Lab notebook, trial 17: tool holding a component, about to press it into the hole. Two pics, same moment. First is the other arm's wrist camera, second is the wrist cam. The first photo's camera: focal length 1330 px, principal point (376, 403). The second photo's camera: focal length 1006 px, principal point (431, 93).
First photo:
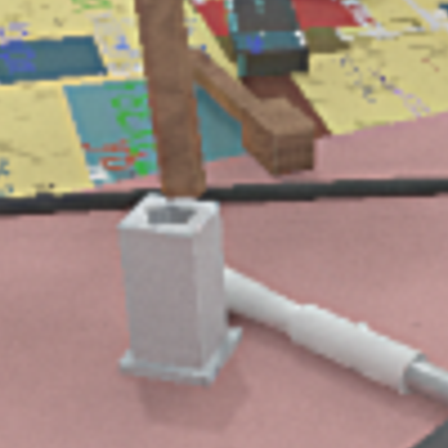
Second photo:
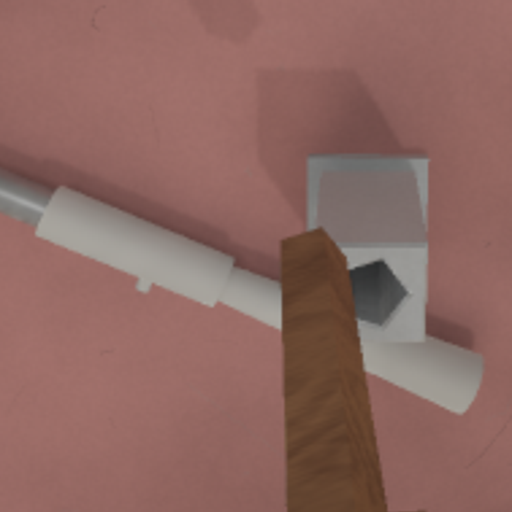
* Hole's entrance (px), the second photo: (370, 294)
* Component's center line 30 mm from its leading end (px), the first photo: (159, 15)
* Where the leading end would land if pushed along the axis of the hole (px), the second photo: (313, 227)
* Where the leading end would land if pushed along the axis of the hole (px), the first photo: (187, 241)
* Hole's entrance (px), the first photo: (169, 213)
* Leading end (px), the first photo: (183, 192)
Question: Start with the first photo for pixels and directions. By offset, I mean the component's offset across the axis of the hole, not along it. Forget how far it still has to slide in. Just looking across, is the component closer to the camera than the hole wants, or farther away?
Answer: closer
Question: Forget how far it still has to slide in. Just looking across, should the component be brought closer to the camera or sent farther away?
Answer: farther away
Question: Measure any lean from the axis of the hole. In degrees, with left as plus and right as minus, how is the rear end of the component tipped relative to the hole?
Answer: +3°
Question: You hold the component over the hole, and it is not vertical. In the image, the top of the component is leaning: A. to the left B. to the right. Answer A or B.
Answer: A
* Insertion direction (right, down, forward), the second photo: [-0.07, -0.25, 0.97]
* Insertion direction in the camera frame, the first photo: [-0.01, 0.83, 0.56]
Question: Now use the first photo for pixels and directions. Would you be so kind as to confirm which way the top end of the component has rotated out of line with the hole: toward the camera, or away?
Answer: Away
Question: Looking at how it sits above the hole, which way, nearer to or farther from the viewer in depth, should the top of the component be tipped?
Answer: Toward the viewer
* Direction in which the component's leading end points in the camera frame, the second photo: [-0.15, -0.30, 0.94]
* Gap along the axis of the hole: 9.2 mm
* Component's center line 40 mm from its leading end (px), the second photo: (330, 493)
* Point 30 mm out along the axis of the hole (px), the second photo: (374, 430)
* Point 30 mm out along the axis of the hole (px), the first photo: (155, 52)
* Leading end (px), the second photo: (310, 257)
